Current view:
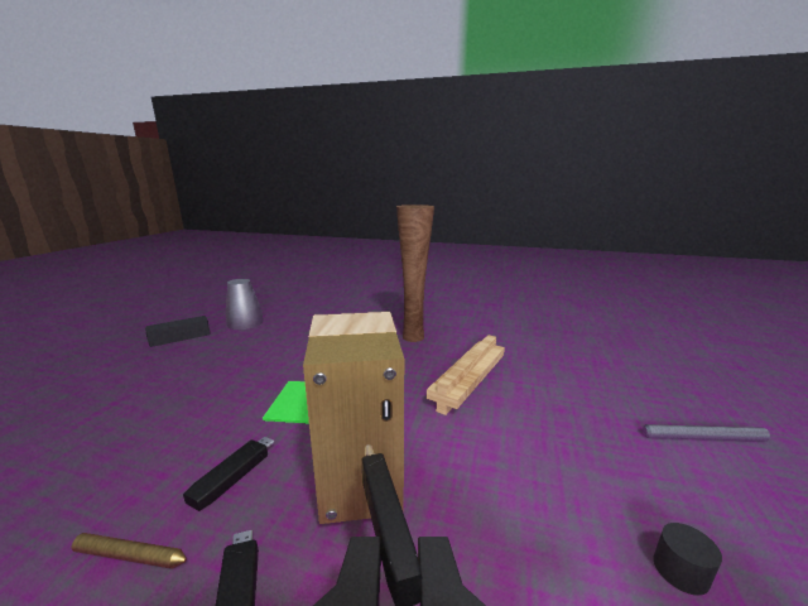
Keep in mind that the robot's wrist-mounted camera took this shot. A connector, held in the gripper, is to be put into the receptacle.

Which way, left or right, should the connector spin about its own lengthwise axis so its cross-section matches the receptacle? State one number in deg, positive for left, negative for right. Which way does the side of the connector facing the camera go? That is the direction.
0
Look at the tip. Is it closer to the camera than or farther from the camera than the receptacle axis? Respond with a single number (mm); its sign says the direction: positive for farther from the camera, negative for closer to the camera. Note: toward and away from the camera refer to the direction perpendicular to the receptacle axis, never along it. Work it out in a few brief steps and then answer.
Tip at (368, 453), receptacle at (386, 410)
Gap along the axis ≈ 13.7 mm
Pushed straight in, it lands at (366, 429)
Its miss has a component of 15.5 px farther from the camera
Scale that way ≈ 2.16 px/mm
Offset = 15.5 / 2.16 = 7.2 mm
So: 7.2
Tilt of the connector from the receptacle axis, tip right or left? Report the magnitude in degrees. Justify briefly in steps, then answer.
Tip at (368, 453)
30 mm back along its center line: (389, 526)
If it were straight, that would be at (374, 529)
The difference has a component of 15.1 px right
At about 3.59 px/mm, that's 15.1 / 3.59 = 4.2 mm
Its back end leans asin(4.2 / 30) = 8° that way, so its tip points left
So: 8° left
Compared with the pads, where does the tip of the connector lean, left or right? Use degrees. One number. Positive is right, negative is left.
-16
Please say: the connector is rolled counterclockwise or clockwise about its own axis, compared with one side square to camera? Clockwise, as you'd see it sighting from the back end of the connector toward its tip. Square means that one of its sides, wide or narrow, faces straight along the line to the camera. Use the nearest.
clockwise
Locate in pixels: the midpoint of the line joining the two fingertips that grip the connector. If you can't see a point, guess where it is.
(399, 549)
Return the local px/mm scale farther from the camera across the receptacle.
2.2
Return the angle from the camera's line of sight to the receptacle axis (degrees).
36
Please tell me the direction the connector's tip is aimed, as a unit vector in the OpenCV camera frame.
[-0.27, -0.35, 0.90]
